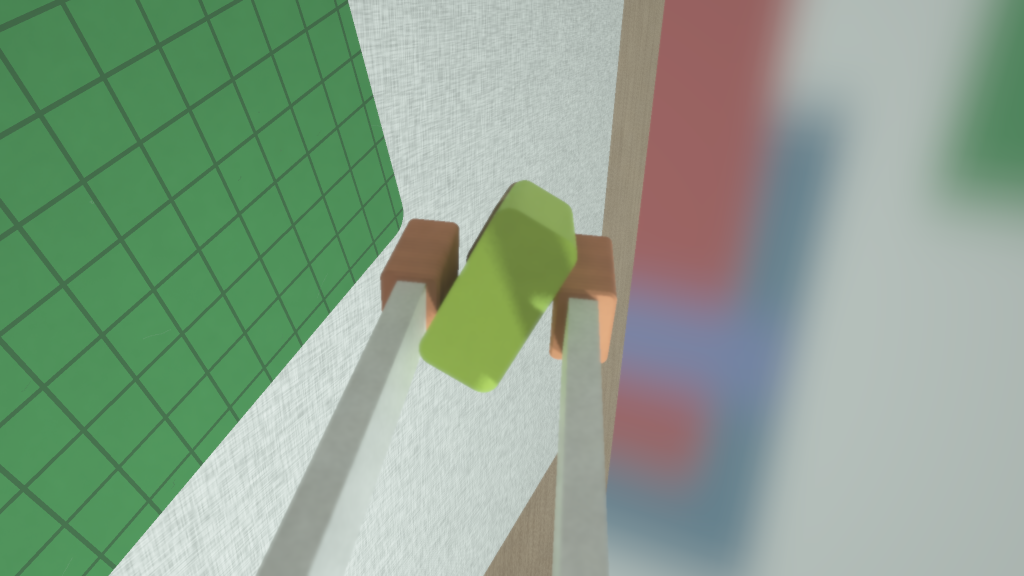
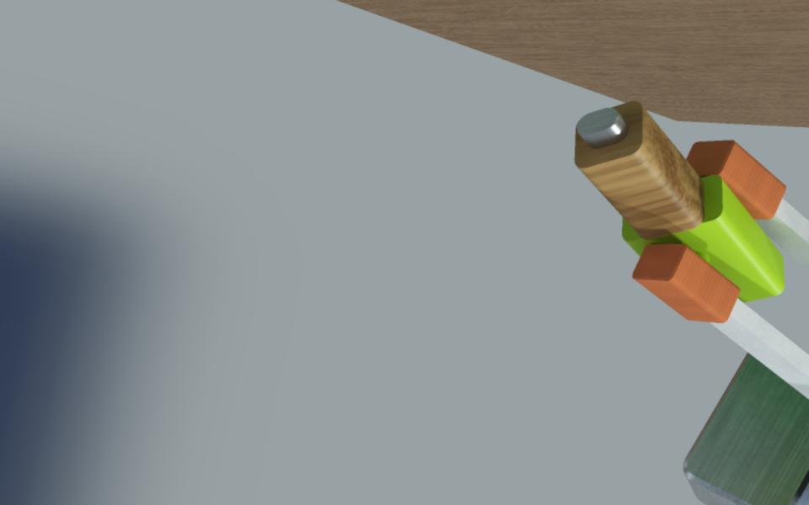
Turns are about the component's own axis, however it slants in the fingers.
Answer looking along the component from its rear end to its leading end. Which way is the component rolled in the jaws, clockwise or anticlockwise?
Clockwise
